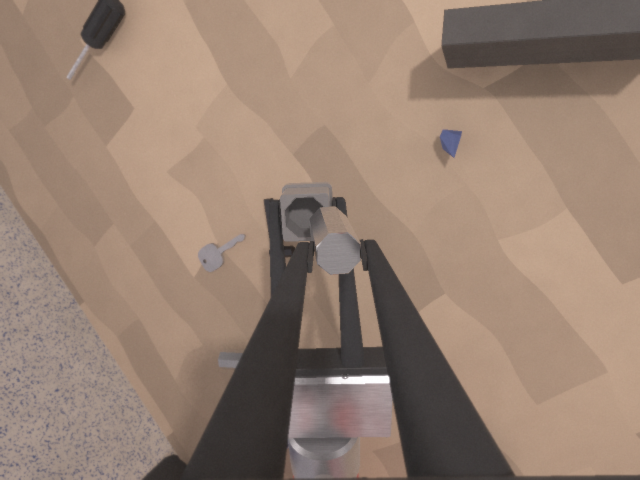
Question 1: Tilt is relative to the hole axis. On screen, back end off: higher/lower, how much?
Lower, 3°
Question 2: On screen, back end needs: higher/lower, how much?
Higher, 3°
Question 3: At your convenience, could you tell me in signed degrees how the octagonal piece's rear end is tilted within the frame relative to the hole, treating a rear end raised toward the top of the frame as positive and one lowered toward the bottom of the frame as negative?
-3°
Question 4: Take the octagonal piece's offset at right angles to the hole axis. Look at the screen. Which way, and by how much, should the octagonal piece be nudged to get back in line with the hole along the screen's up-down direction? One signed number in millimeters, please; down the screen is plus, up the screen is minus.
-0.9 mm
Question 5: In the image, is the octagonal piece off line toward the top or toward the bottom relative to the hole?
Toward the bottom
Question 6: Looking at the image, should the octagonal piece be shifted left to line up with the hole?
Yes
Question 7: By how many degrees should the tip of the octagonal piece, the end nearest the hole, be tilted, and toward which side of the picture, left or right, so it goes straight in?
7° to the right
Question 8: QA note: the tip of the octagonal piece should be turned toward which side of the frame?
Right
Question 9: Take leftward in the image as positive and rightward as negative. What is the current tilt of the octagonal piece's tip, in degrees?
7°
